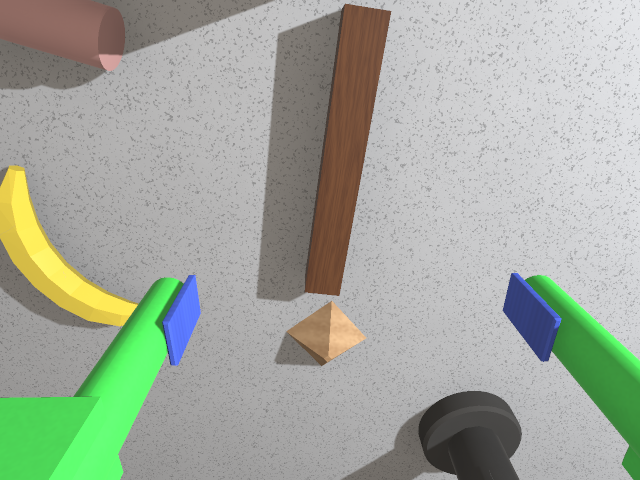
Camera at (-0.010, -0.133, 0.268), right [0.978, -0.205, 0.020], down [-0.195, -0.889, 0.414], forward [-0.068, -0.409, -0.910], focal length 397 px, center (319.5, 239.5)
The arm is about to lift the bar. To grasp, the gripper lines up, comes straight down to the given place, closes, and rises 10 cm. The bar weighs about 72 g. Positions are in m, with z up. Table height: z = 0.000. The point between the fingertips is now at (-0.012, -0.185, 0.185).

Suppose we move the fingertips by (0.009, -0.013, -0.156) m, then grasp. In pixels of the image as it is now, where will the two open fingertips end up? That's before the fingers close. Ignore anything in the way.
(286, 172) and (408, 171)

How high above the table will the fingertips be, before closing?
0.030 m

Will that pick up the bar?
No

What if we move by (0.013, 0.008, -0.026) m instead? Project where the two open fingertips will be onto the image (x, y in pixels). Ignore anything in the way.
(256, 215) and (512, 214)
